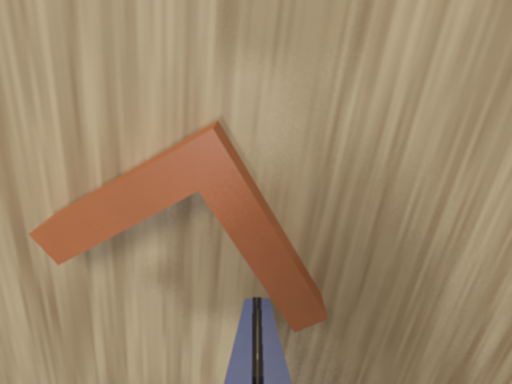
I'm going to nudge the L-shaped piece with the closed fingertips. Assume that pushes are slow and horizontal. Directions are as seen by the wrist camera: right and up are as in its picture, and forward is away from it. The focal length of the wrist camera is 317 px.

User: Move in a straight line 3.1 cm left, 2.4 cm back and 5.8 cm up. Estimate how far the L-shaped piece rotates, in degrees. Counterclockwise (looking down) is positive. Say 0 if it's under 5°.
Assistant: 0
